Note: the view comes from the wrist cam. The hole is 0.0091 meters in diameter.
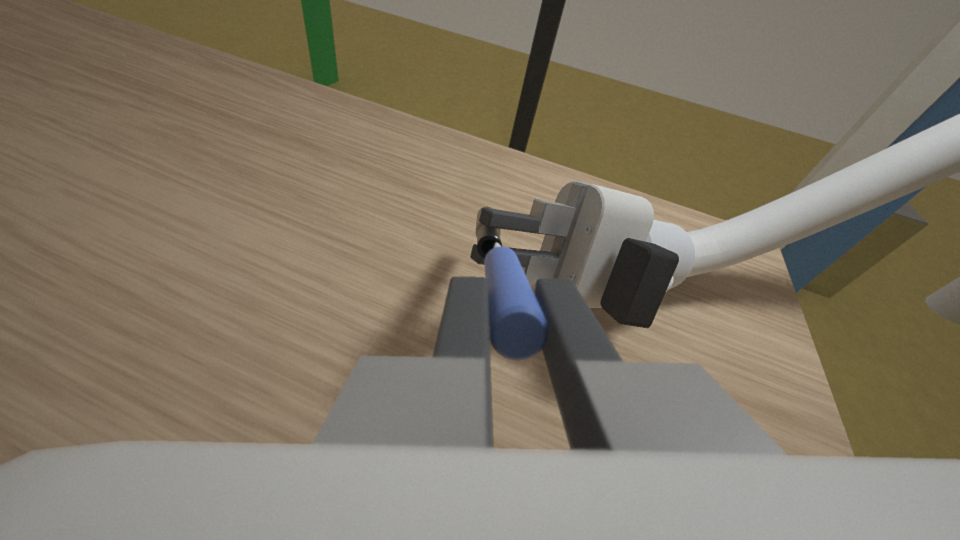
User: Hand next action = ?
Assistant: Shift the grasped object 2.8 mm to the left and 6.4 mm toward the bottom of the picture. Then guide it straight in.

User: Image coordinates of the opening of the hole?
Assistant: (489, 247)

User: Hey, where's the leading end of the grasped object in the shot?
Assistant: (496, 244)

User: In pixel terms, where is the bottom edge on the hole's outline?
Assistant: (489, 255)

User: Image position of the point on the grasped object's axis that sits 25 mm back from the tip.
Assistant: (499, 256)

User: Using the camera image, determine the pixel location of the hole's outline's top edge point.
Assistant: (489, 239)

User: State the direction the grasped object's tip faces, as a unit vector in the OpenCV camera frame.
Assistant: [0.00, -0.26, 0.96]

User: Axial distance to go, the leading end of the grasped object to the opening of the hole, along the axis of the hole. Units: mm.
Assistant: Can't tell exactly from nearly end-on: probably 10 to 30 mm. A look from the side would settle it.

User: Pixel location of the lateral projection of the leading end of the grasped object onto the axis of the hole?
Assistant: (490, 257)

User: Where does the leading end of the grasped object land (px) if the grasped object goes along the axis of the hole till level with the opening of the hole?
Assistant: (495, 235)
